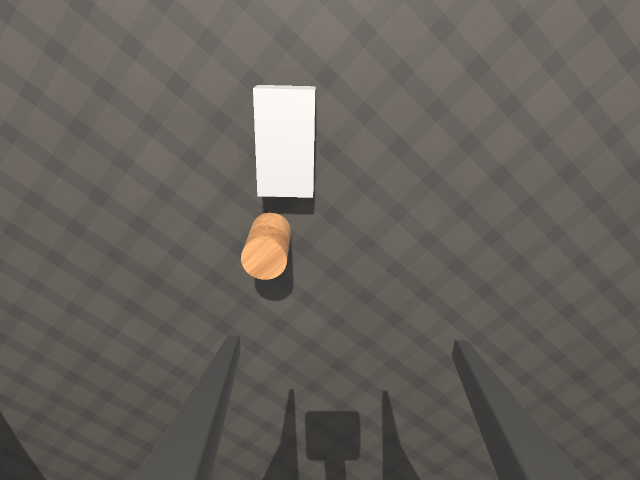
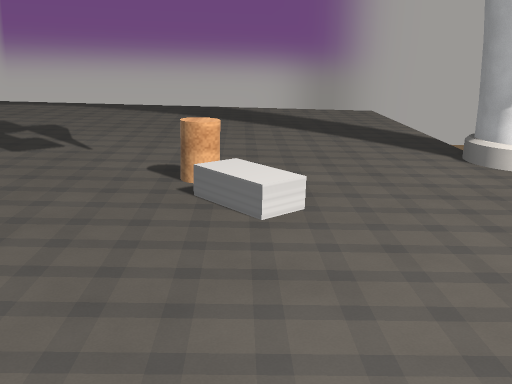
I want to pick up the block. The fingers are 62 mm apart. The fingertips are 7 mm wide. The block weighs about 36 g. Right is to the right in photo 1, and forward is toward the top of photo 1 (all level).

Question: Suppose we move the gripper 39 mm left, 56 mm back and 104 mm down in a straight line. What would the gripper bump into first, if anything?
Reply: Nothing
